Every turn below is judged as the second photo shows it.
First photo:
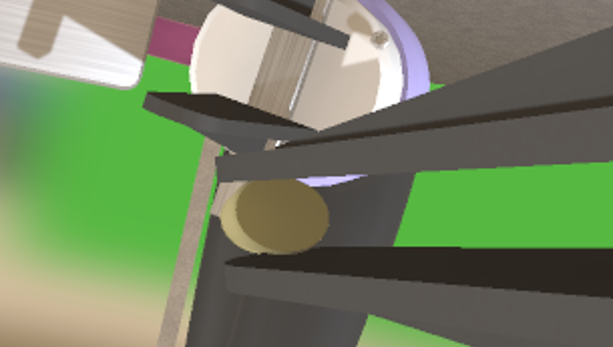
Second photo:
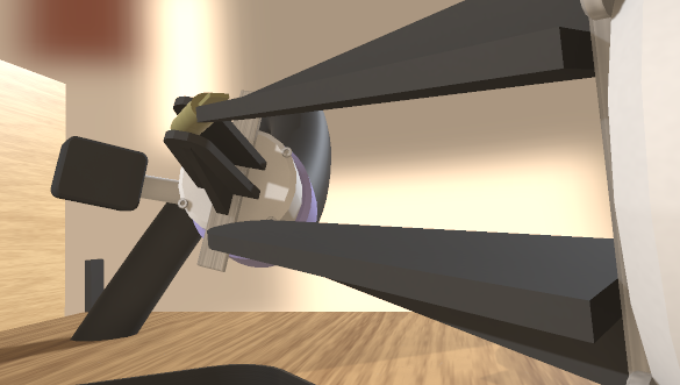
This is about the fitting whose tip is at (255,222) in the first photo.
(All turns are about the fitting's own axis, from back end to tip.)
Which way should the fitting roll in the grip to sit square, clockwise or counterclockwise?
Clockwise

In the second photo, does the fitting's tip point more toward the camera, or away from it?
Toward

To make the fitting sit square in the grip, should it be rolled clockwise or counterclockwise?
Clockwise
